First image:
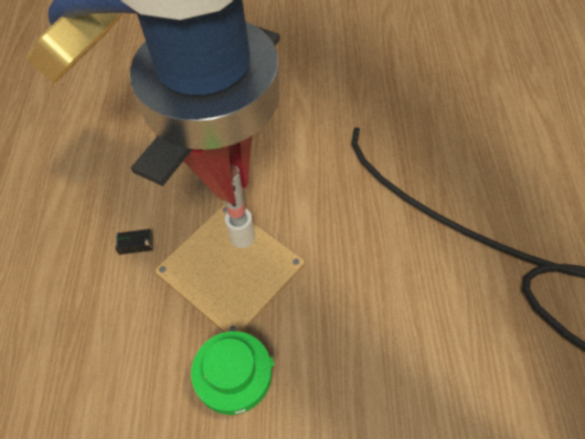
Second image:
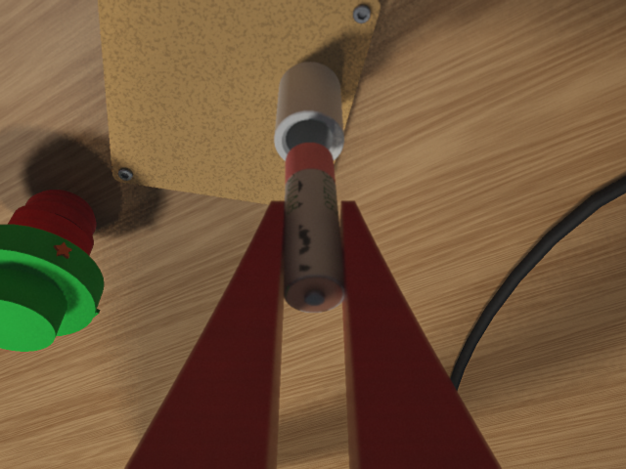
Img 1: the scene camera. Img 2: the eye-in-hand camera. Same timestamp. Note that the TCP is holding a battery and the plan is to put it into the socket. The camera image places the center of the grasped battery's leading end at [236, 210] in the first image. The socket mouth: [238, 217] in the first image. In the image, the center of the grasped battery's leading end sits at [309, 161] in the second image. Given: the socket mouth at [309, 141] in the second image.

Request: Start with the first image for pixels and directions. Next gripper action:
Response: It's lined up and straight, so guide it straight in.
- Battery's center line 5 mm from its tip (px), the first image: [235, 207]
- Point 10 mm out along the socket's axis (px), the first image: [236, 211]
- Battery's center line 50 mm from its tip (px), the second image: [314, 295]
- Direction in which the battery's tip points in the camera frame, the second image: [-0.03, -0.72, 0.70]
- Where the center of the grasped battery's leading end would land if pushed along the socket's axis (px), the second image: [309, 141]
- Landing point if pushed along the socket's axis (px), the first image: [237, 217]
